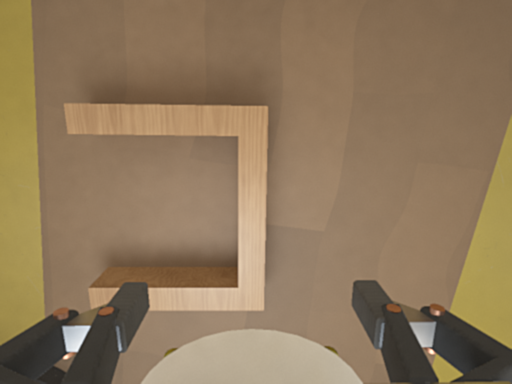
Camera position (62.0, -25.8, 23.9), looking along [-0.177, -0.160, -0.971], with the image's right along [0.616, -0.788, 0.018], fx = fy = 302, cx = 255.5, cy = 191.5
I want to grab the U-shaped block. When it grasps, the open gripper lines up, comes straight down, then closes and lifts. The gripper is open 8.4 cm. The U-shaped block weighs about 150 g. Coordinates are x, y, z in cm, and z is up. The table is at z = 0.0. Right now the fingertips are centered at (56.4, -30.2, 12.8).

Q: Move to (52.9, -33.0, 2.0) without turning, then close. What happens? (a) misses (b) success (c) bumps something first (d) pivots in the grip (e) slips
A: b

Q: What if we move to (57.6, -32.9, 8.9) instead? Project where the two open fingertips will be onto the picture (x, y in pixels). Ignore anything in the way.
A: (226, 267) and (379, 266)

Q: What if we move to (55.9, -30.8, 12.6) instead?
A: (156, 309) and (353, 307)

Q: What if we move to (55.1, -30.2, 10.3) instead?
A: (151, 285) and (318, 283)

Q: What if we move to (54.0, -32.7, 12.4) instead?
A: (168, 357) and (353, 355)

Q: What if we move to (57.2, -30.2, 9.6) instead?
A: (178, 248) and (342, 247)

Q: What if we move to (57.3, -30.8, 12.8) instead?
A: (173, 288) and (376, 286)
